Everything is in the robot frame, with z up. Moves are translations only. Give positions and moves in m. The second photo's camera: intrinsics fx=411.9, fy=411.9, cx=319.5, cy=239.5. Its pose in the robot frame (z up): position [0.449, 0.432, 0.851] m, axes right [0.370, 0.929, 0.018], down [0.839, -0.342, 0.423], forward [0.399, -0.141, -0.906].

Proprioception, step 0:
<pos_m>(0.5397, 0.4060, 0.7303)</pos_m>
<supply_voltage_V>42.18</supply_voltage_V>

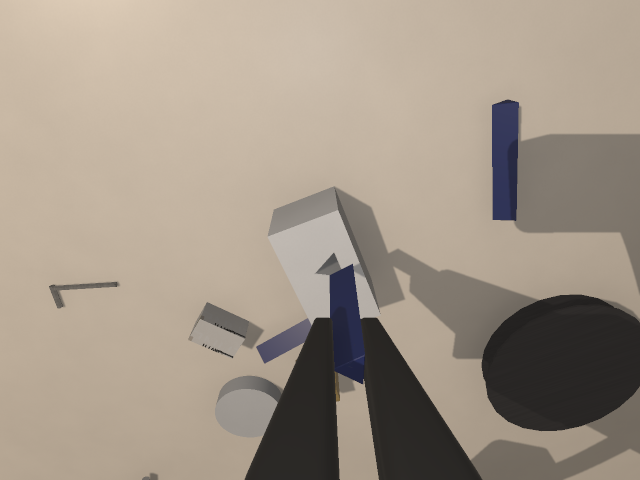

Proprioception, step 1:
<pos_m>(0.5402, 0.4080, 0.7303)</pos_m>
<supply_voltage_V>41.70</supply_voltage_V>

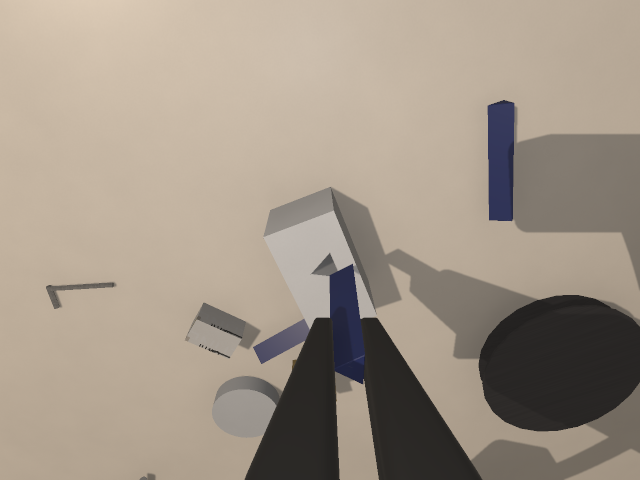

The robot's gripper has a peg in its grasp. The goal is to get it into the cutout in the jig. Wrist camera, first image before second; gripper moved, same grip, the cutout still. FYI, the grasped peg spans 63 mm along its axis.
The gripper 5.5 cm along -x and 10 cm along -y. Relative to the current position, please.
(-0.0550, -0.1000, 0.0000)
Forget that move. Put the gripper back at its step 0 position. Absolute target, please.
(0.5397, 0.4060, 0.7303)
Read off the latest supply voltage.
41.70 V
